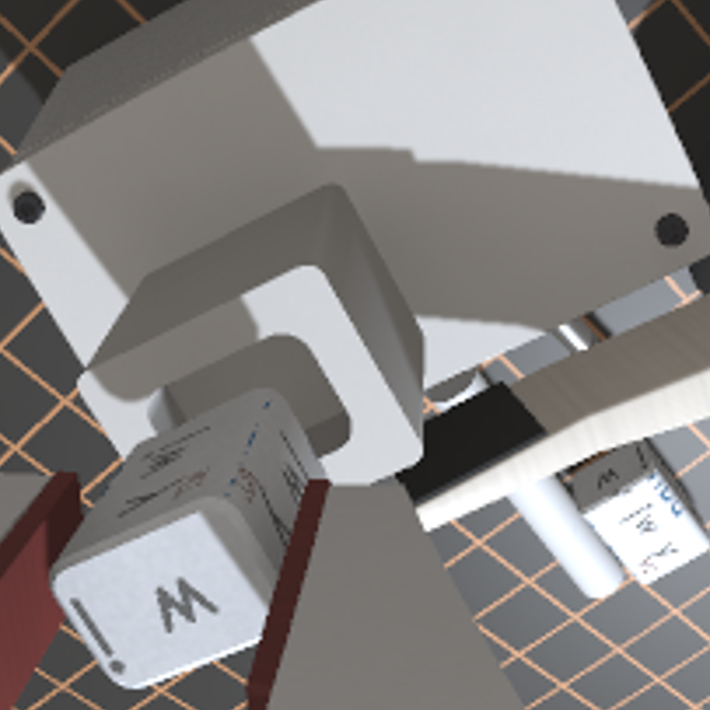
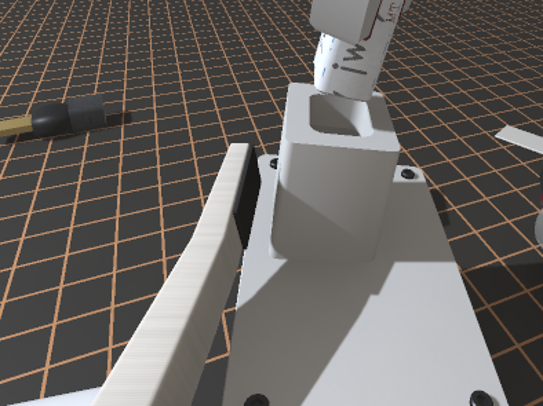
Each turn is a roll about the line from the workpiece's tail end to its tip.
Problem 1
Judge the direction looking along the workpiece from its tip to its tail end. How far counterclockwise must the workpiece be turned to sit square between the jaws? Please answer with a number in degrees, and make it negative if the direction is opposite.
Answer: +26
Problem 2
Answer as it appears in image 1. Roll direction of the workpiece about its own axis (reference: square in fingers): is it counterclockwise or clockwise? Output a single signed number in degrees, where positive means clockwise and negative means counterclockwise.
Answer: -26
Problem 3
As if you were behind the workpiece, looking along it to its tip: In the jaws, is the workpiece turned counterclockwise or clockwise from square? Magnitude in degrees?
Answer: counterclockwise, 26 degrees
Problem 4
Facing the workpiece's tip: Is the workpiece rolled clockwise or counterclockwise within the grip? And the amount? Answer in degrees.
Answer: clockwise, 26 degrees
